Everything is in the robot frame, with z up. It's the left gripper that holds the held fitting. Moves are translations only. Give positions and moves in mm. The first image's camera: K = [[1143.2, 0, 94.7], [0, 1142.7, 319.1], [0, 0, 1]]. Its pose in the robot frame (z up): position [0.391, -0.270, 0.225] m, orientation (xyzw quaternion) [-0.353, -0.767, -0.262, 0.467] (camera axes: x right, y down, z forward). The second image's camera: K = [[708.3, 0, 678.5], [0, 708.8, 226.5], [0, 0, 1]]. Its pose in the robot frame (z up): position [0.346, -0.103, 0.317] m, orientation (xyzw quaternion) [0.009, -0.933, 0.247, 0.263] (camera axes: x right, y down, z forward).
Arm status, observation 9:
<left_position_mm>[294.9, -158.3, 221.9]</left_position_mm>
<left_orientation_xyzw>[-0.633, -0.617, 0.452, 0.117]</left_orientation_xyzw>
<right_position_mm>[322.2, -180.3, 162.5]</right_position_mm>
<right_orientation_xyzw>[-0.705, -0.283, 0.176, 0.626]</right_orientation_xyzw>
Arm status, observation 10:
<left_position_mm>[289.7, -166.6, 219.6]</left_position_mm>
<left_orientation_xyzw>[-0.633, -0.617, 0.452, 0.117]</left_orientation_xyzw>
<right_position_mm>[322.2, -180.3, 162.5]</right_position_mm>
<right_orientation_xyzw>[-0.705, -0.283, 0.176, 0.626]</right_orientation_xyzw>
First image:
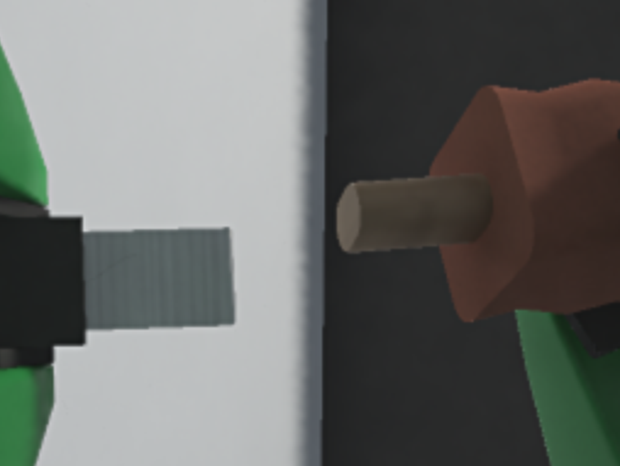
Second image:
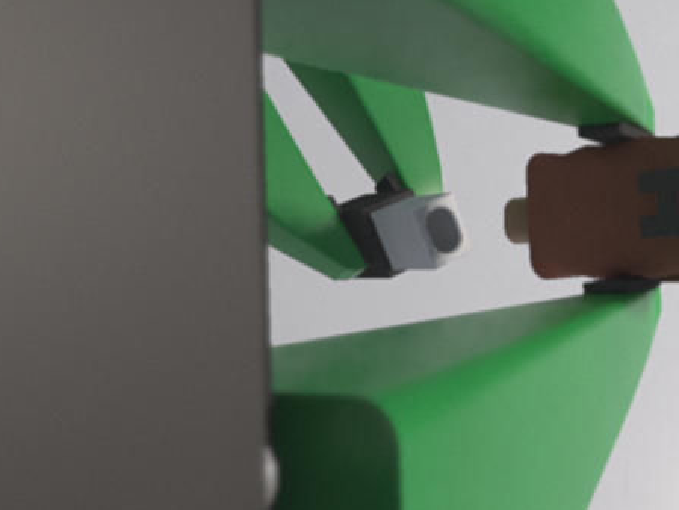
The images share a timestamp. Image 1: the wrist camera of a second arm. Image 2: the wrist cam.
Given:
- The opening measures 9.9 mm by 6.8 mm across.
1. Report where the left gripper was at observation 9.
[294.9, -158.3, 221.9]

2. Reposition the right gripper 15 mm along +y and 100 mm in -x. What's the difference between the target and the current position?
[-100.0, 15.0, 0.0]
